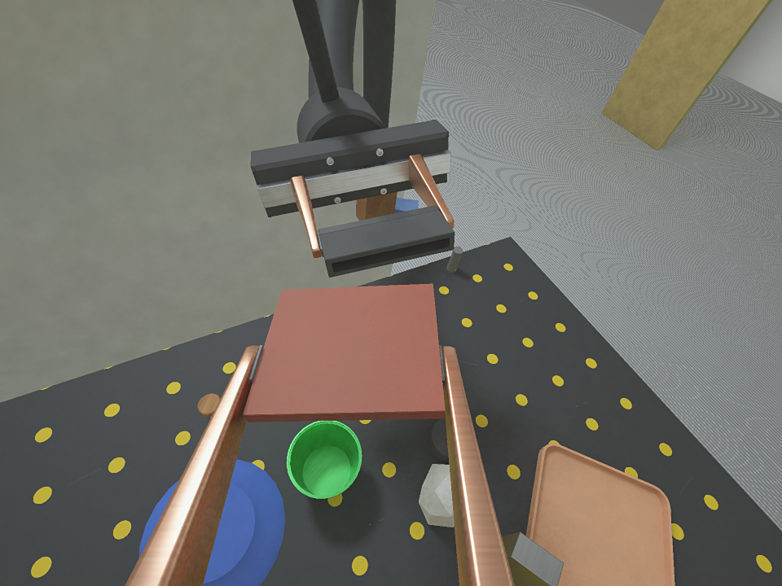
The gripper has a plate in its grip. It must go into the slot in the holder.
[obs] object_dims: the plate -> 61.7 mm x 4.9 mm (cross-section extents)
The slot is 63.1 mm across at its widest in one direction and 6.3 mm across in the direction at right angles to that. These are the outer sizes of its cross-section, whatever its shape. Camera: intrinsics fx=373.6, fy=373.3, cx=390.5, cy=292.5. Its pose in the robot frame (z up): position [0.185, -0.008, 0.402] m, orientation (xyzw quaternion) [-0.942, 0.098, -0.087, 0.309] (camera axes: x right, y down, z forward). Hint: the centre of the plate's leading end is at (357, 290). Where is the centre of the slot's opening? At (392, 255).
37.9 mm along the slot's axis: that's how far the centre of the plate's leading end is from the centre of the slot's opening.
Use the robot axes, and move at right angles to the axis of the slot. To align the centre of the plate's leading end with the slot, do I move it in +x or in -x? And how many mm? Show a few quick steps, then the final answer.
Move right ≈ 20.7 mm, along [0.95, 0.06, 0.29]
Move away from the camera ≈ 19.7 mm, along [0.30, -0.19, -0.94]
x: 20.7 × 0.95 + 19.7 × 0.3 = 25.6 mm
So: +x, 25.6 mm
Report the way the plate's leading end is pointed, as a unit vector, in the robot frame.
[0.26, 0.96, -0.13]
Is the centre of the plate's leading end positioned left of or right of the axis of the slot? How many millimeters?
Left, 20.7 mm
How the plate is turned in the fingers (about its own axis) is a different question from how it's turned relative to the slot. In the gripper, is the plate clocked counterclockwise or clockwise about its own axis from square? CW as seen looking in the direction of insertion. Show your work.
Across its leading end, its midline runs from (283, 293) to (432, 287)
Square in the fingers, that would run from (282, 290) to (432, 290)
So it's rolled about 3° counterclockwise
So: Counterclockwise
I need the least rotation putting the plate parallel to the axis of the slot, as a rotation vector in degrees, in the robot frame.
[-3, 3, 15]
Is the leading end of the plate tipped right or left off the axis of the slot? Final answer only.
Right
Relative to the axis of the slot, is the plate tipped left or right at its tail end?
Left
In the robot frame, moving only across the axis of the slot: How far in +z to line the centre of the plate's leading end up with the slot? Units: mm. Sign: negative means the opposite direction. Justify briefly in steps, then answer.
Move right ≈ 20.7 mm, along [0.95, 0.06, 0.29]
Move away from the camera ≈ 19.7 mm, along [0.30, -0.19, -0.94]
z: 20.7 × 0.29 + 19.7 × -0.94 = -12.5 mm
So: -12.5
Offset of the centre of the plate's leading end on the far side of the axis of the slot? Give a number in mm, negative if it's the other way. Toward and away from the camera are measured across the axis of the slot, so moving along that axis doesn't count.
-19.7
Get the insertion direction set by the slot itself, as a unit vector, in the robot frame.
[0.00, 0.98, -0.20]
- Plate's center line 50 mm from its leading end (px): (345, 402)
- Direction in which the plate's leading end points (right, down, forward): [0.01, -0.71, 0.71]
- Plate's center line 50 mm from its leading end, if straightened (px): (387, 394)
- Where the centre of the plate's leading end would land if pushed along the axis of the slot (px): (342, 239)
